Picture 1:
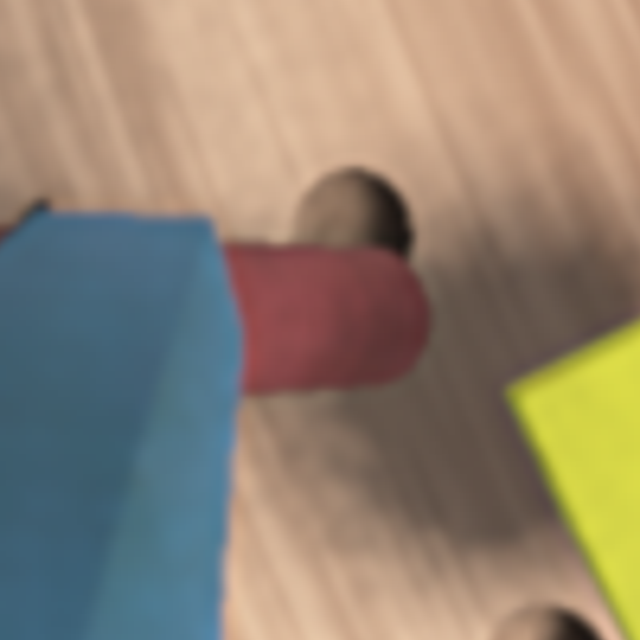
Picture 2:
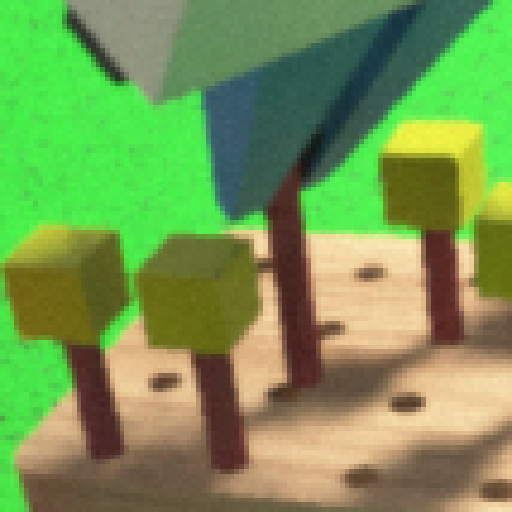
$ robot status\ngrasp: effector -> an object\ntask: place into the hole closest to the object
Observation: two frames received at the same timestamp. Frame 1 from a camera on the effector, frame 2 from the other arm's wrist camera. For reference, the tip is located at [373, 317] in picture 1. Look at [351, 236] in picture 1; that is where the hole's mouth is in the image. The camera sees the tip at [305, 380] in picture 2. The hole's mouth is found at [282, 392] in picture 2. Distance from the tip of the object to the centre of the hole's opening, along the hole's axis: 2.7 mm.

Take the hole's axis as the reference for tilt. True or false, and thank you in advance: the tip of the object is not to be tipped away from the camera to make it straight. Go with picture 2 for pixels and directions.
True
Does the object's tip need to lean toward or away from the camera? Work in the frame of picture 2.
It needs to lean toward the camera.
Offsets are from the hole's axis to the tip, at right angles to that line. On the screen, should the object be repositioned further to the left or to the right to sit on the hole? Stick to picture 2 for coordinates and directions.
It should be repositioned further to the left.
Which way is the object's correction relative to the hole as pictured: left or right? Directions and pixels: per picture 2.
Left
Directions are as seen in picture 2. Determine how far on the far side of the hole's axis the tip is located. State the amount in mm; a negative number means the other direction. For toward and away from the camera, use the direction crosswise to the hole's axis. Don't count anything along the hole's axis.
-2
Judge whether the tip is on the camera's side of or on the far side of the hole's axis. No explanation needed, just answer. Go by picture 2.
Camera's side
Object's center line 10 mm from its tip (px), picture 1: [278, 318]
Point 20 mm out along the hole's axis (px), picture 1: [158, 199]
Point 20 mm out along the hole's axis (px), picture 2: [266, 287]
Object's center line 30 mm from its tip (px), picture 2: [284, 220]
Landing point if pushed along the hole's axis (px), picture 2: [307, 393]
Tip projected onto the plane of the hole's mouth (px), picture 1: [394, 319]
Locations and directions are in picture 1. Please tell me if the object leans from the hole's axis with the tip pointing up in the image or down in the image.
Up
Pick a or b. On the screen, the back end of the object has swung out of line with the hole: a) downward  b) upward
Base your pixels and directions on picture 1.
a
